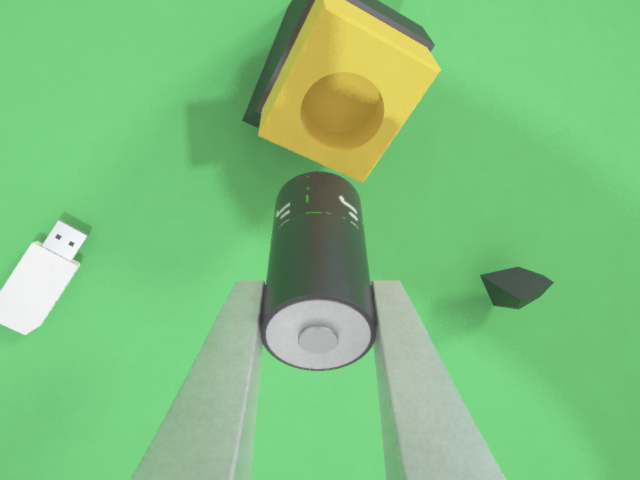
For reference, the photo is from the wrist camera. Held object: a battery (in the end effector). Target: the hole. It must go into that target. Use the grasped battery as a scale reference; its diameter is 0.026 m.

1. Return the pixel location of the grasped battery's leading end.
(318, 207)
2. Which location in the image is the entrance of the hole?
(342, 113)
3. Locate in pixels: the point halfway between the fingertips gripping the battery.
(318, 293)
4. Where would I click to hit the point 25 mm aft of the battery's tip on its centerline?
(318, 262)
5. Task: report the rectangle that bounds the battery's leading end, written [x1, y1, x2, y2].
[275, 170, 360, 240]
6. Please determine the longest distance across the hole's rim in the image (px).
84
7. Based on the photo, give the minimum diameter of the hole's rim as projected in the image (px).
78
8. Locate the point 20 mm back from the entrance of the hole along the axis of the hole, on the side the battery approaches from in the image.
(346, 143)
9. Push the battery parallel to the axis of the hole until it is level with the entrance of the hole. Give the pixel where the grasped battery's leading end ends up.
(316, 169)
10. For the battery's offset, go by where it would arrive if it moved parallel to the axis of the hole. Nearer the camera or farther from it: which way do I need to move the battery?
Nearer the camera.
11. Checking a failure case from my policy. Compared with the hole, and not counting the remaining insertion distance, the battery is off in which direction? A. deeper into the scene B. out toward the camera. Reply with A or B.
A
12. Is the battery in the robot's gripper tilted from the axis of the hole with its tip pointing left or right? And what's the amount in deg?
2° right
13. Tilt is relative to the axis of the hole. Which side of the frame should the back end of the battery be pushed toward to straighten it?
Right
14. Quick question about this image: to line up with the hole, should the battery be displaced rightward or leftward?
It should be displaced rightward.
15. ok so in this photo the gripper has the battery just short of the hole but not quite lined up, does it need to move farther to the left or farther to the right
farther to the right
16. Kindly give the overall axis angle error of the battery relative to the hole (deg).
2
